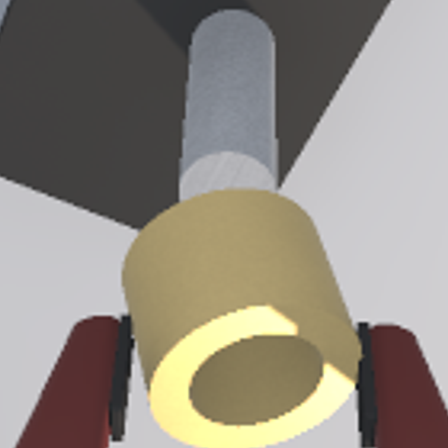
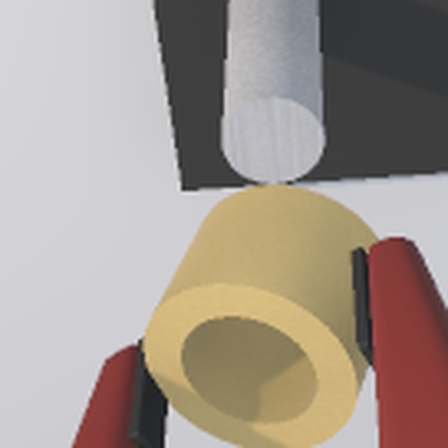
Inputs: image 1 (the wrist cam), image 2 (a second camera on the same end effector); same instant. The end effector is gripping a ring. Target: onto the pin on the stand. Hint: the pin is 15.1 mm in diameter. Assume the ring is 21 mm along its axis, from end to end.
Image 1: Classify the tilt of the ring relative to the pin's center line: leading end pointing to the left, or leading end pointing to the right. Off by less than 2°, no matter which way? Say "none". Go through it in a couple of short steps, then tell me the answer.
Leading end at x=221, y=264
20 mm back along its center line: x=254, y=374
If it were straight, that would be at x=217, y=361
The difference has a component of 38.0 px to the right
At about 7.88 px/mm, that's 38.0 / 7.88 = 4.8 mm
Its rear end leans asin(4.8 / 20) = 14° that way, so its leading end points to the left
Answer: left

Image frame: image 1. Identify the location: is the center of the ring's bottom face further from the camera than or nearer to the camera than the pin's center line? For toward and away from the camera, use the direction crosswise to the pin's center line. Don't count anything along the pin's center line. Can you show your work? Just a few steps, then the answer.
Image 1: leading end at x=221, y=264, pin at x=227, y=193
Image 2: leading end at x=293, y=269, pin at x=272, y=141
Let g be the gap along the axis, d the offset away from image 1's camera, and s the offset to the right in image 1
s ≈ -0.5 mm
In image 1 it looks 9.6 mm out along the axis: 0.57 g + 0.82 d = 9.6
In image 2 it looks 17.1 mm out along the axis: 0.55 g - 0.73 d + 0.39 s = 17.1
Solving: g = 24.4 mm, d = -5.3 mm
Answer: nearer

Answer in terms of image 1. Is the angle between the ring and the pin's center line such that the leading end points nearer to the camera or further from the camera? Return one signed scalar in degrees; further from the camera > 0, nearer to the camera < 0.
-7
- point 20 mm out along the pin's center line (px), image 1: x=224, y=274
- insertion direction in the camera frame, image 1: [0.03, -0.66, 0.75]
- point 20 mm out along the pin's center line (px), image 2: x=272, y=223
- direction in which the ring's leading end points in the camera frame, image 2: [0.30, -0.63, 0.71]
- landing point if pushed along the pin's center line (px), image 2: x=292, y=166
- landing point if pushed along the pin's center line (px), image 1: x=225, y=164
